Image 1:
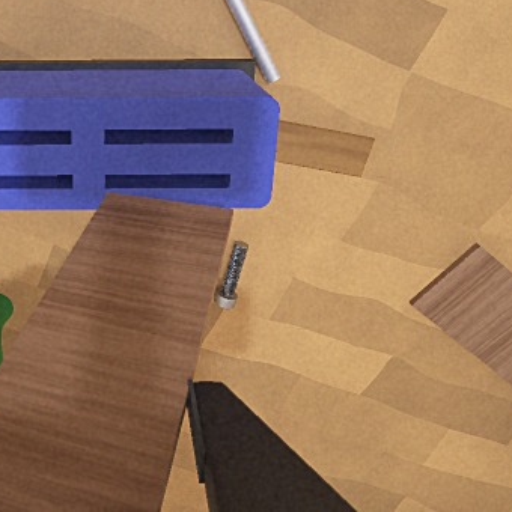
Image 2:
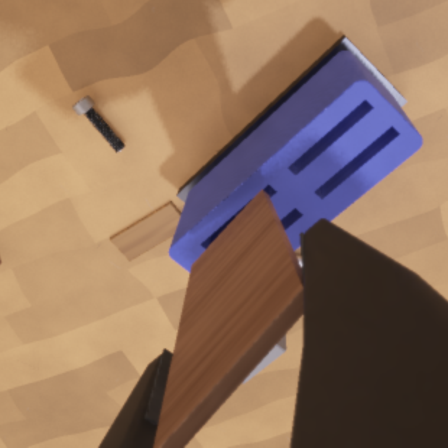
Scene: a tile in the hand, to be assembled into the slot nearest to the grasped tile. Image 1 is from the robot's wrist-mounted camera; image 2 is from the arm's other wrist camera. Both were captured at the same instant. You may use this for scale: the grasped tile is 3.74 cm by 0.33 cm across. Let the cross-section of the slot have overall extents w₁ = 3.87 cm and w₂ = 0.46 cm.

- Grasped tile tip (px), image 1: (168, 204)
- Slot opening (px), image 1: (167, 181)
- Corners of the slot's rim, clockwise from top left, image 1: (104, 174), (230, 173), (229, 187), (104, 188)
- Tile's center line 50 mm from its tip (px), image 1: (115, 327)
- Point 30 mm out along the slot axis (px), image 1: (177, 224)
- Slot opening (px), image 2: (237, 218)
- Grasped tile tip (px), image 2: (230, 229)
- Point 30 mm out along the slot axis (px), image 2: (230, 270)
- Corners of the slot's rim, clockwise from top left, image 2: (199, 244), (268, 184), (277, 191), (208, 251)
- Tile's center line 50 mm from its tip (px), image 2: (232, 280)
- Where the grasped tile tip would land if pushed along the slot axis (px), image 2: (232, 213)
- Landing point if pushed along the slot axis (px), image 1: (165, 190)
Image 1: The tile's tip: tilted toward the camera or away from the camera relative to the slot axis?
Toward
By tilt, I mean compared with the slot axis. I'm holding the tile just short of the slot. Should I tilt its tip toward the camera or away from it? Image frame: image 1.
Away from the camera.
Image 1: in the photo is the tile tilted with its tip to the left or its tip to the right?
right
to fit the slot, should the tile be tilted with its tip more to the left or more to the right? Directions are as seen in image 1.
left
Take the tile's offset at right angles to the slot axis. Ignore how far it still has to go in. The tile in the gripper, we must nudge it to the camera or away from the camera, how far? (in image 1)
To the camera, 3 mm.
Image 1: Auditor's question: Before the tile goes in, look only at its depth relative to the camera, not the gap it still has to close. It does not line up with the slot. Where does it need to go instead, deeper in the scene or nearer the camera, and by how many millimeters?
Nearer the camera, 3 mm
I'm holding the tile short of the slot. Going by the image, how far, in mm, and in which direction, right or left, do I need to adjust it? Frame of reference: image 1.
1 mm, right
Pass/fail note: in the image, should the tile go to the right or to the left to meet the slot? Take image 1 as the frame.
To the right
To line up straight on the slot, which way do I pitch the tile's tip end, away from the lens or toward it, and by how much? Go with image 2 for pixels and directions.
Toward the lens, 21°
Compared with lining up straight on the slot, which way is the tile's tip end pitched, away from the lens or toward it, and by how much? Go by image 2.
Away from the lens, 21°
